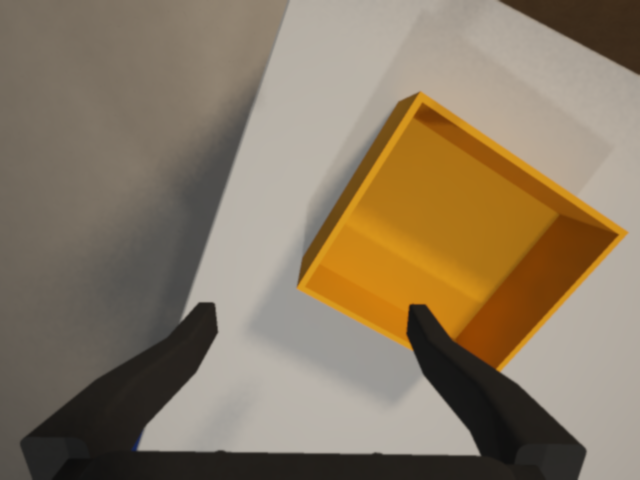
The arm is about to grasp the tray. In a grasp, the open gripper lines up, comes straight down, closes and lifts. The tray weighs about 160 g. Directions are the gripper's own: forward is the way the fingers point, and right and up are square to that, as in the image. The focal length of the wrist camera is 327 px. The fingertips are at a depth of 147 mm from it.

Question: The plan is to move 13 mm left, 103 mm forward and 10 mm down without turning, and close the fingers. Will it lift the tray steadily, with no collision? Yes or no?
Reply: Yes

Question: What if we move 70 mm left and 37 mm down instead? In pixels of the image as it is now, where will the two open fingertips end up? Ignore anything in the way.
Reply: [80, 383] and [255, 385]

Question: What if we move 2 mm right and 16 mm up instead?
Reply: [218, 287] and [415, 288]

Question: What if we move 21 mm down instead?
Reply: [221, 357] and [403, 359]
